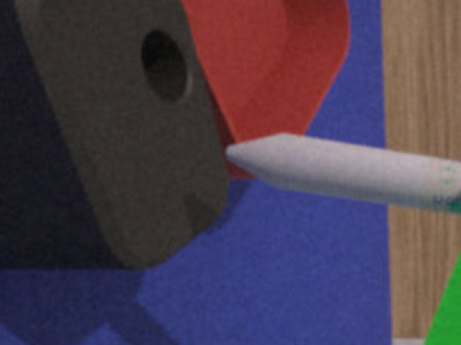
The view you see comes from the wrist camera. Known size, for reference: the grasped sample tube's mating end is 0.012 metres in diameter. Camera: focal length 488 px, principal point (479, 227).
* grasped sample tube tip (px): (229, 152)
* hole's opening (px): (168, 67)
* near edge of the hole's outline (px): (144, 64)
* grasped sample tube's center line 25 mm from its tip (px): (346, 171)
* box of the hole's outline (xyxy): [143, 30, 190, 102]
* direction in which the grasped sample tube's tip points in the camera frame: [-0.98, -0.14, -0.13]
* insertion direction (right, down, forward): [-1.00, 0.00, 0.05]
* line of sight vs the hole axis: 56°
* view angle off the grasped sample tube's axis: 69°
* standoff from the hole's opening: 15.7 mm
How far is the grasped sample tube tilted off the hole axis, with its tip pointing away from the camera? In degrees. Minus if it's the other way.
-8
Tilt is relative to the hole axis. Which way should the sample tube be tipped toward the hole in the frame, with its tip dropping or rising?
dropping
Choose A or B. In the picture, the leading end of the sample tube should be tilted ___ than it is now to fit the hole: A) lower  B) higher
A
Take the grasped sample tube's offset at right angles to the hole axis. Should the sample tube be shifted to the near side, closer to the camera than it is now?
No
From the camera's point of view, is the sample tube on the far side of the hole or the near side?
The near side
